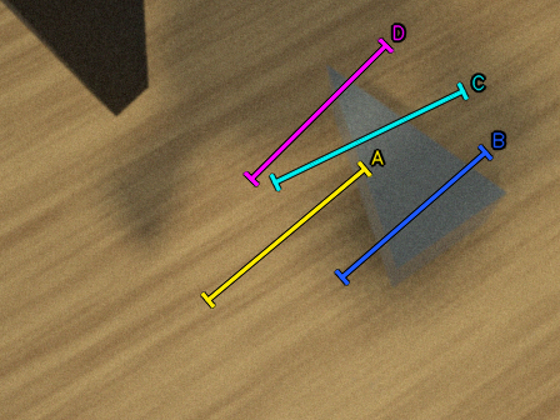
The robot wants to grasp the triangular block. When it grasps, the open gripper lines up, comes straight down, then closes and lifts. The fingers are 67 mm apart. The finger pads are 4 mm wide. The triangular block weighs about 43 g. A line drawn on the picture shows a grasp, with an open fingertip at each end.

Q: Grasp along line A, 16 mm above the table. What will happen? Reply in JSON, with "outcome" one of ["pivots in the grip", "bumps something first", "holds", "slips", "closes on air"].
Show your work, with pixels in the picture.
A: Open fingertips: (208, 300) and (364, 169)
Way in: a finger hits the triangular block at (380, 140).
Answer: {"outcome": "bumps something first"}
